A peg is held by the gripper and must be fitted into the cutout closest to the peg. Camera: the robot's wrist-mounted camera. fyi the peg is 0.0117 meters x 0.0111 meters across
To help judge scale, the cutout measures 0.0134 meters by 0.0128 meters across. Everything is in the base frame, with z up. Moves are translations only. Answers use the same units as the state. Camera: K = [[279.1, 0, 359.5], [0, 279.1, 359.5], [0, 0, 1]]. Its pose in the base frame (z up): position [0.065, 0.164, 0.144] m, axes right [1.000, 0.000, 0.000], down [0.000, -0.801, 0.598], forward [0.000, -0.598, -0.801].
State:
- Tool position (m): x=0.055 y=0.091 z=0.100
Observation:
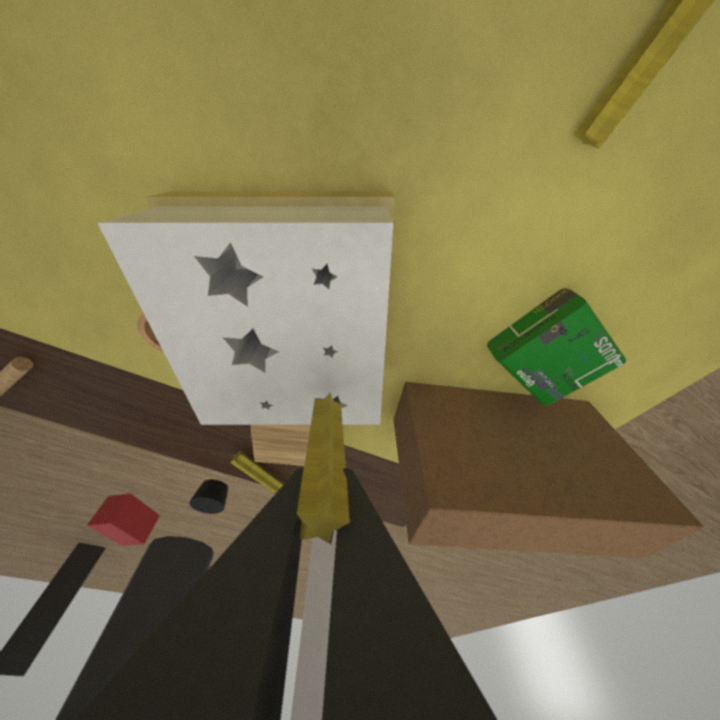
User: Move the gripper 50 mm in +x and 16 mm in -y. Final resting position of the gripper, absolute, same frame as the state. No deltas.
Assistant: x=0.105 y=0.075 z=0.100
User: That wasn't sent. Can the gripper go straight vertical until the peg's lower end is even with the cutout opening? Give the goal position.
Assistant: x=0.055 y=0.091 z=0.091
